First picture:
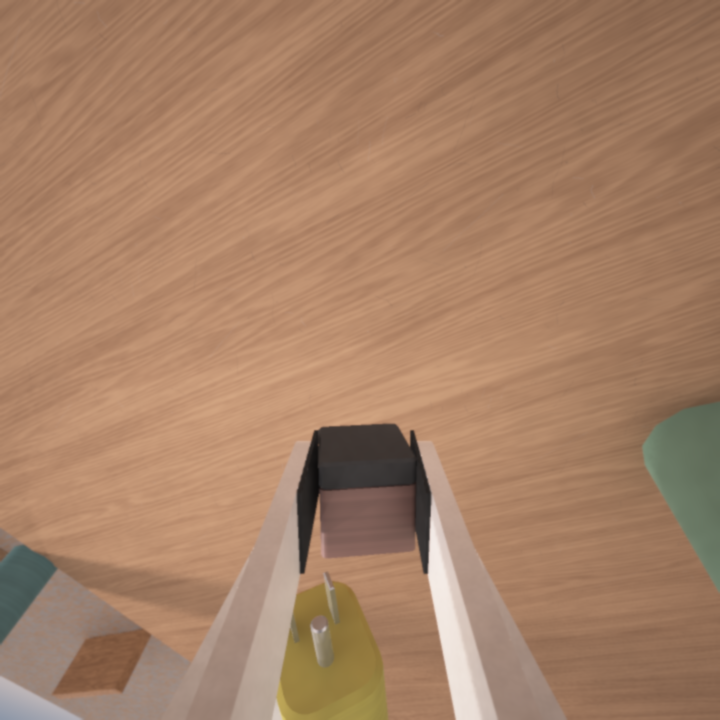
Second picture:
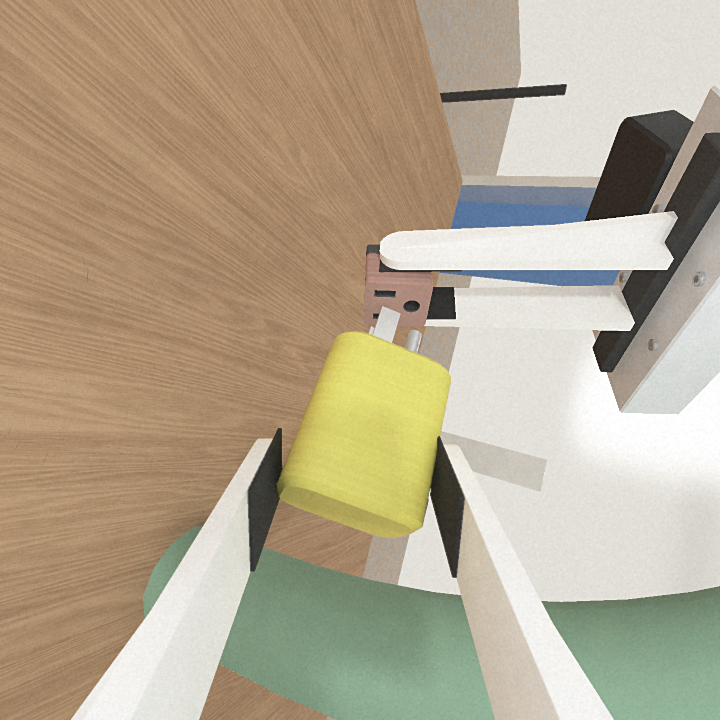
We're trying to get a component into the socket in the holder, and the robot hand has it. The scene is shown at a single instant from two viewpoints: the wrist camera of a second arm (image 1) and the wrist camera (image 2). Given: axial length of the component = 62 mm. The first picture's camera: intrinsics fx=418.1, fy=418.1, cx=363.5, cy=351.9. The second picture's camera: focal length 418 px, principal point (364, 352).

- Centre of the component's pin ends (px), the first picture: (312, 603)
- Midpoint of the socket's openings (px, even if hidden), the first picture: (363, 524)
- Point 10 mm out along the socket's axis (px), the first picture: (363, 557)
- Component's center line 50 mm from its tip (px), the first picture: (332, 702)
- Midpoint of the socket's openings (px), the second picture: (396, 305)
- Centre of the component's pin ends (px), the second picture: (399, 326)
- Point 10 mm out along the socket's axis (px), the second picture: (397, 324)
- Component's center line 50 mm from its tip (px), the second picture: (356, 468)
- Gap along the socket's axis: 23.9 mm
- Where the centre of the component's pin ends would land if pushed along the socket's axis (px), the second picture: (397, 278)
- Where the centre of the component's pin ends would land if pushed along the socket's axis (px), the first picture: (310, 526)

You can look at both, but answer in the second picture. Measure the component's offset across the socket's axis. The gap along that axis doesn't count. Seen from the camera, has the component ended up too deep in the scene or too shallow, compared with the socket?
Too shallow

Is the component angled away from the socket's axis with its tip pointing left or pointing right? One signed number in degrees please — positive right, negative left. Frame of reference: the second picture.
15

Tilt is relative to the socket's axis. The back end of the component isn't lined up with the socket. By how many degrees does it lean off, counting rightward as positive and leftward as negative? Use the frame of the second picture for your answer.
-15°

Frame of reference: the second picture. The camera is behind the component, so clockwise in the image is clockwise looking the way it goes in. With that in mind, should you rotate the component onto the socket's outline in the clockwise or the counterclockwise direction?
Rotate it in the counterclockwise direction.

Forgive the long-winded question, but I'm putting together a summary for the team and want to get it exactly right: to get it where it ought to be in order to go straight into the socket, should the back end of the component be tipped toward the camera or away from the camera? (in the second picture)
Toward

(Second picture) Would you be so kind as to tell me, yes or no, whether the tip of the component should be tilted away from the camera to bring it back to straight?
Yes

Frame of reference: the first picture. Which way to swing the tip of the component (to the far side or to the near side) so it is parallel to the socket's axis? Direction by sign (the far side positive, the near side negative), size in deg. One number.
15

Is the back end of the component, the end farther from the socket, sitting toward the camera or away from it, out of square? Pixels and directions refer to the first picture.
Away from it

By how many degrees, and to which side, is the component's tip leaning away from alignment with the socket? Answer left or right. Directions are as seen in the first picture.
5 degrees, left

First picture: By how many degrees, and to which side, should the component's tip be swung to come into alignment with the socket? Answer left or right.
5 degrees, right
